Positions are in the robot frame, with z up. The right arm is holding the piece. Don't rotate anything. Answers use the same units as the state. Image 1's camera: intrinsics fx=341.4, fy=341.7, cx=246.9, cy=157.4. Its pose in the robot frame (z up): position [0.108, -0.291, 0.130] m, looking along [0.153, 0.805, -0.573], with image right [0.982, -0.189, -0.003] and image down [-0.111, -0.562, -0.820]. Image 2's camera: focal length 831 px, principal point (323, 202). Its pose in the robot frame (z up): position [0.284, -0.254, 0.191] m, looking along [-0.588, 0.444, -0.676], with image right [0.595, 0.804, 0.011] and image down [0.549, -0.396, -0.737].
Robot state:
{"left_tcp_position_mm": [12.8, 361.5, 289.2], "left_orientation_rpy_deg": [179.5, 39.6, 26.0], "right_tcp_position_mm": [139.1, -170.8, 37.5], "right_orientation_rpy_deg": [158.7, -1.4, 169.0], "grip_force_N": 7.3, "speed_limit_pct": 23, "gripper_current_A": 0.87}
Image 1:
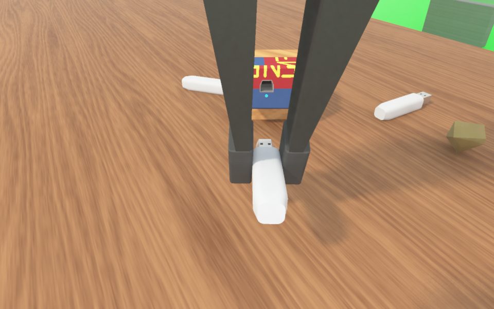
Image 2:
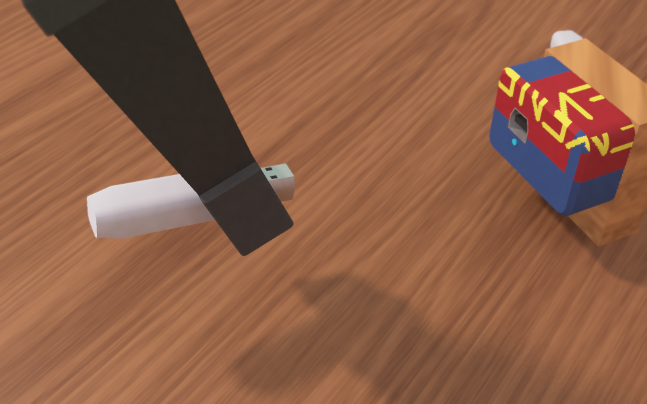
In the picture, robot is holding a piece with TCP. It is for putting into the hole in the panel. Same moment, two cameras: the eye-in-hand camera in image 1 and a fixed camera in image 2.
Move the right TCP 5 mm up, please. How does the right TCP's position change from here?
[0.0, 0.0, 5.0]
